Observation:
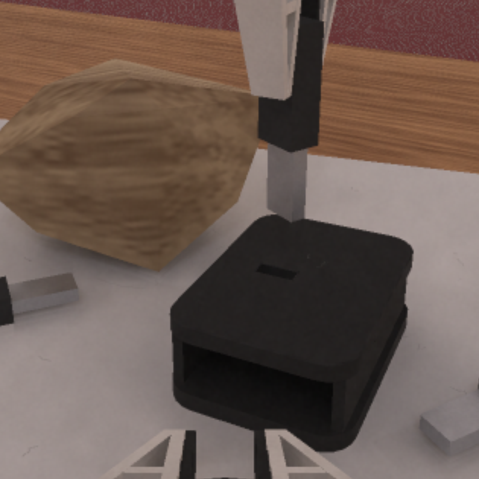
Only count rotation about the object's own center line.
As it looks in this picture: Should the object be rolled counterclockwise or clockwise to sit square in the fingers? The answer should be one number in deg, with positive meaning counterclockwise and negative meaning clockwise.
29.0
